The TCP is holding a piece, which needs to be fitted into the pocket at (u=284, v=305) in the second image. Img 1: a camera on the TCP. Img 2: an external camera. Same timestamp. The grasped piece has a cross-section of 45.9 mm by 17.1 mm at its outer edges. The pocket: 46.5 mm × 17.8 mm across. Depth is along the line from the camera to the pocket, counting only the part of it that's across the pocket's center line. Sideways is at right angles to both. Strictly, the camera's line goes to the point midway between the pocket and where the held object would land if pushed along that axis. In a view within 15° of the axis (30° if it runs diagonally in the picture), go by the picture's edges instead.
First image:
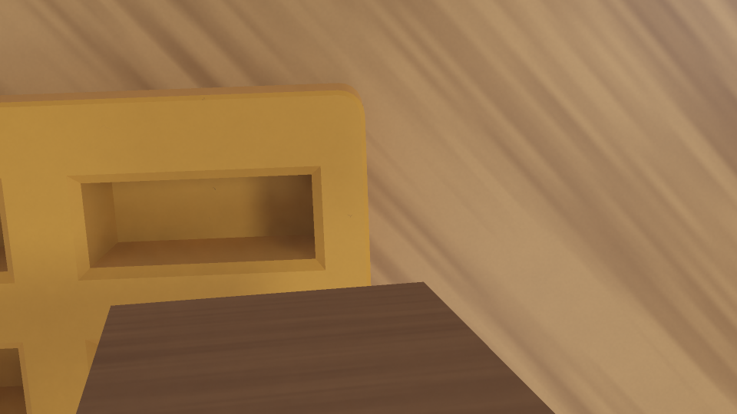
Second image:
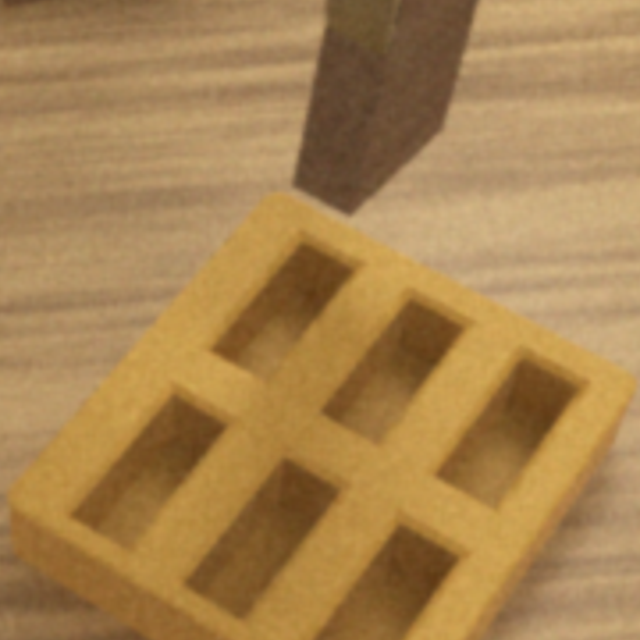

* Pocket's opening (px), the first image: (198, 223)
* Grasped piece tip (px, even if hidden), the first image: (275, 346)
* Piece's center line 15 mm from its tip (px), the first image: (286, 386)
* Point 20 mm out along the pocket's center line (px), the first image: (178, 249)
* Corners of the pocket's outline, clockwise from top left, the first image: (77, 185), (311, 176), (315, 261), (87, 270)
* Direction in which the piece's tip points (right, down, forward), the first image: [-0.21, -0.19, 0.96]
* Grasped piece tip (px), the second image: (368, 159)
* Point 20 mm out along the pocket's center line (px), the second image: (290, 257)
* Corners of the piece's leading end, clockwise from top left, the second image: (295, 188), (386, 106), (438, 132), (349, 216)
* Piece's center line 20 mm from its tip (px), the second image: (384, 94)
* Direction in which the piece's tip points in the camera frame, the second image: [-0.09, 0.64, 0.77]
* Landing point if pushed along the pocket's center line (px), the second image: (349, 275)
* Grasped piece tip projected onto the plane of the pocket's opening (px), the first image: (293, 262)

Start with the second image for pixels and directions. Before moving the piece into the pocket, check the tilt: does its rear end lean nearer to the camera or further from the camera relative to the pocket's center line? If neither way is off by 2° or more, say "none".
Further

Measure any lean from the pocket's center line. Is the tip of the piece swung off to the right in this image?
No.

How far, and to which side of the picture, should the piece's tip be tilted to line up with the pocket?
4° to the right

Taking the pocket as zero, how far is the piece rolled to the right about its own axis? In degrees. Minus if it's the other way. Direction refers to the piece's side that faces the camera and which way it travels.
-1

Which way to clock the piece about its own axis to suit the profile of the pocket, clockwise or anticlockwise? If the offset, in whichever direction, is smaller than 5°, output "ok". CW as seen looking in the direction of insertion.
ok

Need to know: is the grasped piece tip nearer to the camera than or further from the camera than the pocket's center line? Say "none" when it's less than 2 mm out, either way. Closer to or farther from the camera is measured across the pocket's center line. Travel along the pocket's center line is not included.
Further

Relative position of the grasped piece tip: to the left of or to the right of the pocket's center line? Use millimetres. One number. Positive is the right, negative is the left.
16.2

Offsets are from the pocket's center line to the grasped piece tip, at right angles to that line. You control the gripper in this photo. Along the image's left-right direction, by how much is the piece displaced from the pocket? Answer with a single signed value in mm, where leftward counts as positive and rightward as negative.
-16.2 mm

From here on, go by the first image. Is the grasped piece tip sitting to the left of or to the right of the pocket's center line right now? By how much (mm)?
Right, 20.8 mm

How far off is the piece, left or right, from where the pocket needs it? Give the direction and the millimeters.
20.8 mm right
